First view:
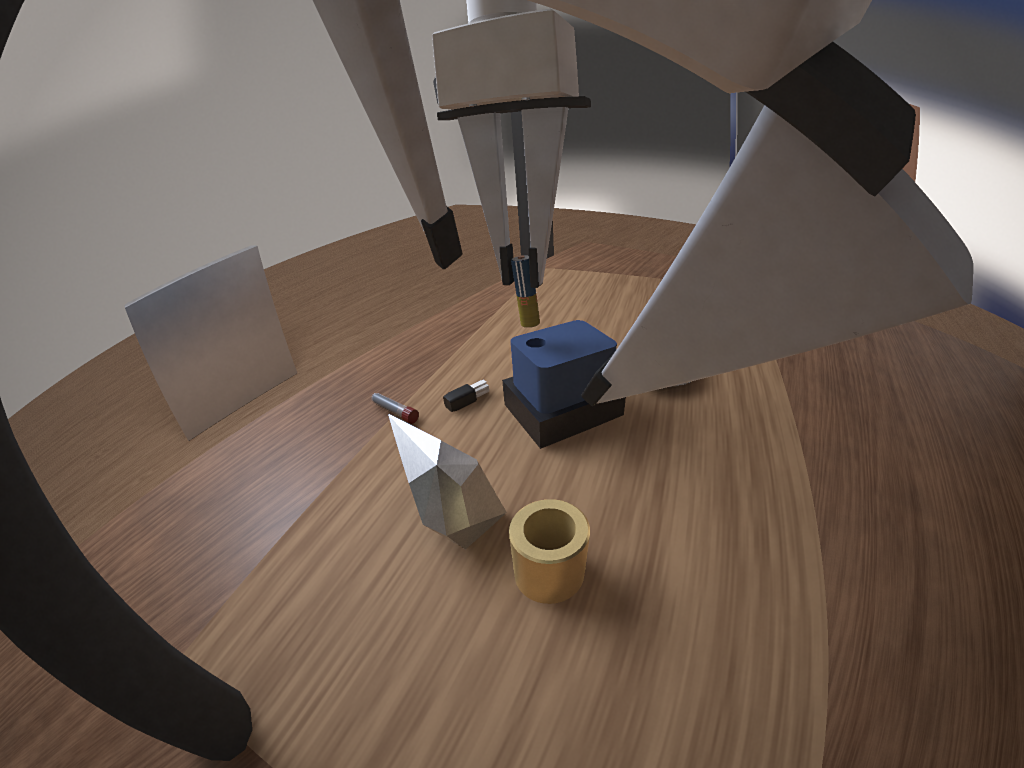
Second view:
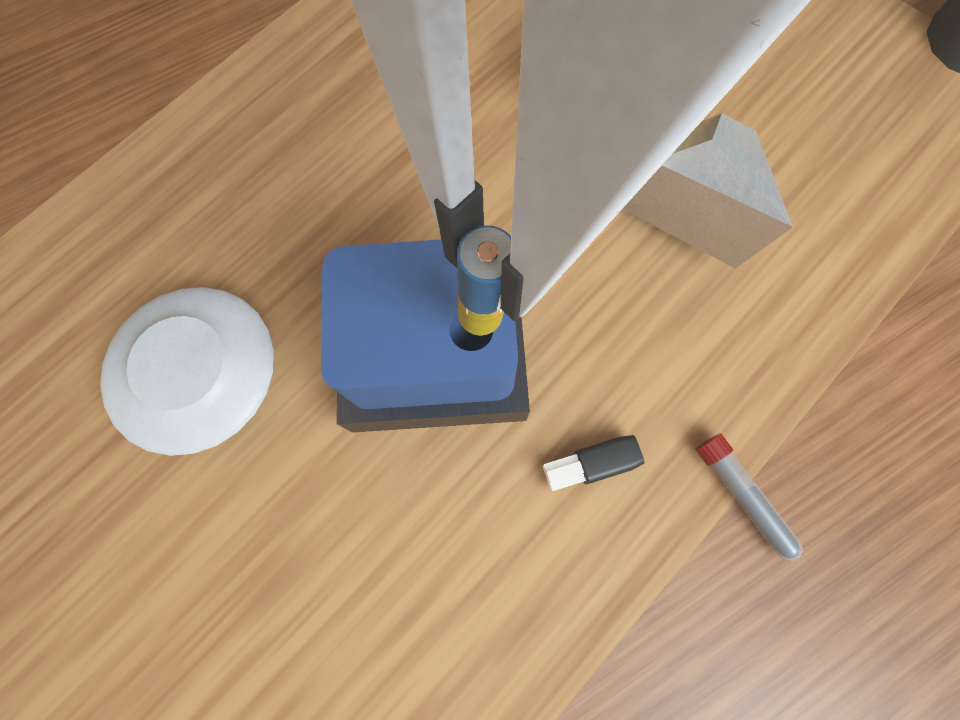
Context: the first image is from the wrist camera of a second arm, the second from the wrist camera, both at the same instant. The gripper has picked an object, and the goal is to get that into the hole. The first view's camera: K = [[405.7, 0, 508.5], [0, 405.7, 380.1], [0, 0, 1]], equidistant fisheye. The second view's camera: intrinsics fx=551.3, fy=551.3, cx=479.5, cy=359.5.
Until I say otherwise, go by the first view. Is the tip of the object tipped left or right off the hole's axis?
right

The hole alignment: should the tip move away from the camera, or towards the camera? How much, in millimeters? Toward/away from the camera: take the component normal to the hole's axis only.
1.3 mm away

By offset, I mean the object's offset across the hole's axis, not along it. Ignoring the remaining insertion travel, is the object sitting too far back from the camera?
No.

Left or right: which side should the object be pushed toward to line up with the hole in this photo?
right

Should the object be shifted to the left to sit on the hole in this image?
No

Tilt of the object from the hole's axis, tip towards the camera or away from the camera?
towards

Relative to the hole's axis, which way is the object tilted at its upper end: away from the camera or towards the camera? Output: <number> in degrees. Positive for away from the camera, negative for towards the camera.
2
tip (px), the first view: (530, 323)
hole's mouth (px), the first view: (535, 342)
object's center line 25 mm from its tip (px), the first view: (526, 291)
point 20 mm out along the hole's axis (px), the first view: (534, 318)
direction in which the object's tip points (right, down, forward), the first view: [0.15, 0.85, 0.51]
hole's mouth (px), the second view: (471, 330)
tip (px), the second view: (480, 314)
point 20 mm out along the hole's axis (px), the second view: (468, 310)
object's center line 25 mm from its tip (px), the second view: (483, 288)
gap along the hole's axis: 16.6 mm
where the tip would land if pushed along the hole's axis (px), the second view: (481, 330)
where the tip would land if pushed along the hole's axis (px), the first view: (531, 343)
